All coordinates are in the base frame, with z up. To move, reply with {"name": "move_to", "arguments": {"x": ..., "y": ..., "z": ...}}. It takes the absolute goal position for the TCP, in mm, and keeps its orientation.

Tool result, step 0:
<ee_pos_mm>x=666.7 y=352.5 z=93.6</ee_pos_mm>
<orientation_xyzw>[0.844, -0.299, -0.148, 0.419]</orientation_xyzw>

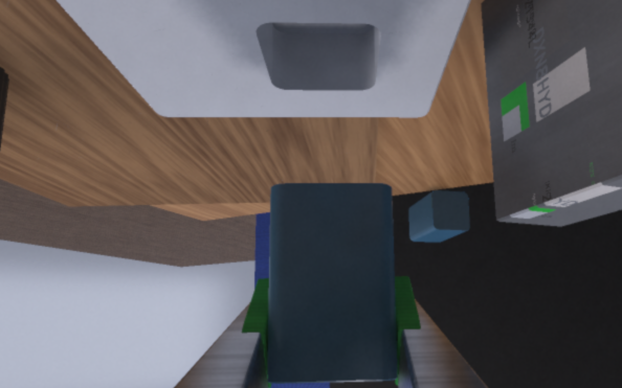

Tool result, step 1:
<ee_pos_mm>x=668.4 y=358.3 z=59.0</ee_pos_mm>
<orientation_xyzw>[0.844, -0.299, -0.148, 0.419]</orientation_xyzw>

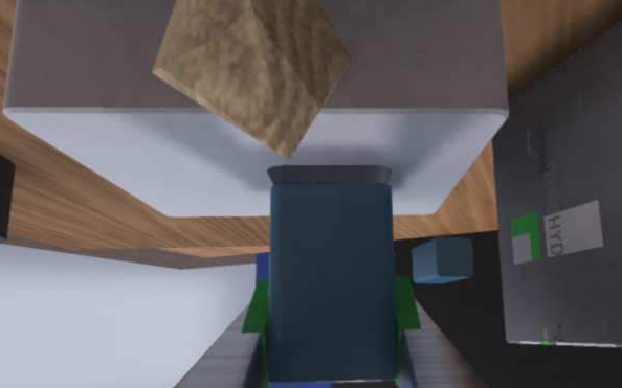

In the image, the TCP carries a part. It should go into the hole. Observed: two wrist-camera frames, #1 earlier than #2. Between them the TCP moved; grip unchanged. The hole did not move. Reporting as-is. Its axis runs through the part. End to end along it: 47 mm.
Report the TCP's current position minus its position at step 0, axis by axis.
x=1.7 y=5.8 z=-34.6
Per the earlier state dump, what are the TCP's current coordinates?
x=668.4 y=358.3 z=59.0
